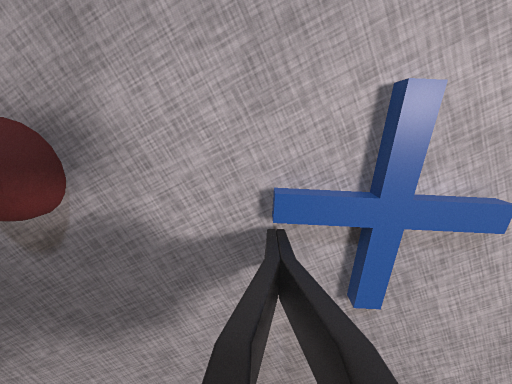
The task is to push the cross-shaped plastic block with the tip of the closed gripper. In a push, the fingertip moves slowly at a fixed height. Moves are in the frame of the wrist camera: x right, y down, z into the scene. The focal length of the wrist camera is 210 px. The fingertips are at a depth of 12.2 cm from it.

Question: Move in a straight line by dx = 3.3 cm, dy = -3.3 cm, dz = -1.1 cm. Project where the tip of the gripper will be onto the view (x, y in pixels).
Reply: [340, 190]

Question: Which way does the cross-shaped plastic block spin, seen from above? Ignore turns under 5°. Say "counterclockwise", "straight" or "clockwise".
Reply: clockwise

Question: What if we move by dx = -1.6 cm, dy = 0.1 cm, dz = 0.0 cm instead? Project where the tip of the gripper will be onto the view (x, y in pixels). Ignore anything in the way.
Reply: [248, 249]

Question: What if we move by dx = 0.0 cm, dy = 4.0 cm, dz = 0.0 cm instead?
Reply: [275, 315]
